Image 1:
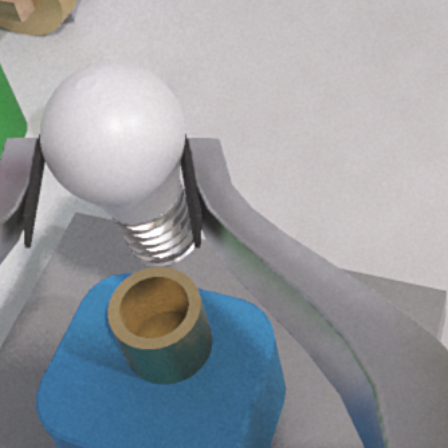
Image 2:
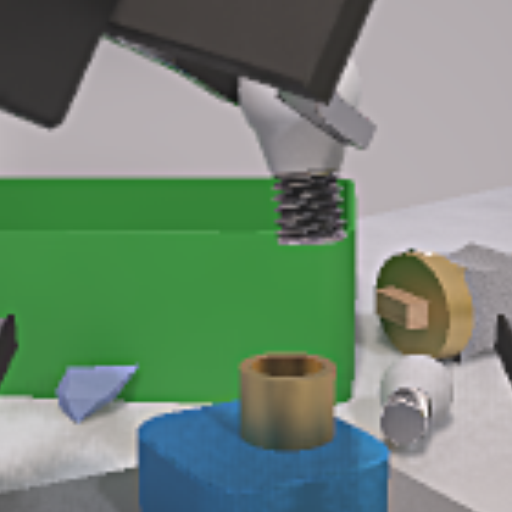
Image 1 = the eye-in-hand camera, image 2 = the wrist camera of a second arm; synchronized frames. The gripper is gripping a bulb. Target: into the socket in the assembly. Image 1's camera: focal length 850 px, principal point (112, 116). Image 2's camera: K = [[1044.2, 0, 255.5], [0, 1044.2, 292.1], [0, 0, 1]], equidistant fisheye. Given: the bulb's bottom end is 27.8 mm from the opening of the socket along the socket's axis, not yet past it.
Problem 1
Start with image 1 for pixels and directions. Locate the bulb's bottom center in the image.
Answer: (166, 237)
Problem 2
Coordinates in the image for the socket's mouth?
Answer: (153, 306)
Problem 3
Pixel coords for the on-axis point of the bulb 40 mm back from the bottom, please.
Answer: (88, 86)
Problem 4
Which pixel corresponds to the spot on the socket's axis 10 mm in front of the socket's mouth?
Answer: (143, 280)
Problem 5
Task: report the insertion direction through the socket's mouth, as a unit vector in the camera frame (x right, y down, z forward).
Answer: [0.24, 0.69, 0.68]
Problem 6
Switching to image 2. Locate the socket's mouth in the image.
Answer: (287, 366)
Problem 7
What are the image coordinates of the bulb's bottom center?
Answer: (311, 240)
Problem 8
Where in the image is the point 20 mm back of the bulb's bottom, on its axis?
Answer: (303, 137)
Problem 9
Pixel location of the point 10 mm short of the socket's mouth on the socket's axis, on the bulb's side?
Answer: (287, 319)
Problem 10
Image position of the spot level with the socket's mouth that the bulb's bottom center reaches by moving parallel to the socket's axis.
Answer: (310, 377)
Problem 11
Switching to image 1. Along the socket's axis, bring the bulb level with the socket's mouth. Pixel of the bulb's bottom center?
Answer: (193, 317)
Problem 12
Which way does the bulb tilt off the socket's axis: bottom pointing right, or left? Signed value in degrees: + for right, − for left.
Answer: +6
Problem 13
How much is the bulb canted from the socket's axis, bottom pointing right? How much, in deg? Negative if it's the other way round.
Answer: +6
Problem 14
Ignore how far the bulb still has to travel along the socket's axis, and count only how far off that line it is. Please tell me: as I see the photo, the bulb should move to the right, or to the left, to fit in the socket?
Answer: To the left
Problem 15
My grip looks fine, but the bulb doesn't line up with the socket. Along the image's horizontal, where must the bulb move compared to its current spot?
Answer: To the left of it.
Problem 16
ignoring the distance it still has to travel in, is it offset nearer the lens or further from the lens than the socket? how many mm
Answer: nearer the lens, 5.9 mm
